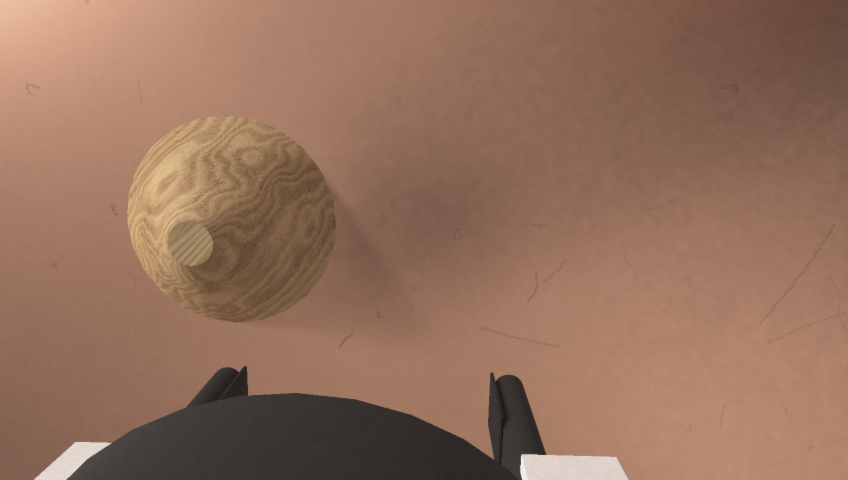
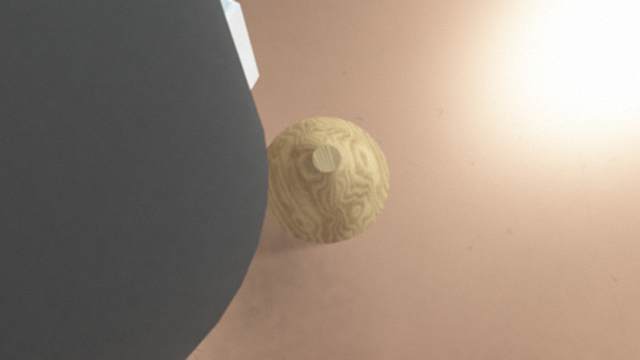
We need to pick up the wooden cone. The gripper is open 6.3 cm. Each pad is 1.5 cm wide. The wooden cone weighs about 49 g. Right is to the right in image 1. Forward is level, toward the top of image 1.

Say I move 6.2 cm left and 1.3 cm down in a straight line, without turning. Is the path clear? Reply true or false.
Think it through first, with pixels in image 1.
Path of the gripper's tip: [368, 395] to [156, 374]
Height above the table: 8.1 cm to 6.8 cm
Nothing is in the way.
Answer: true
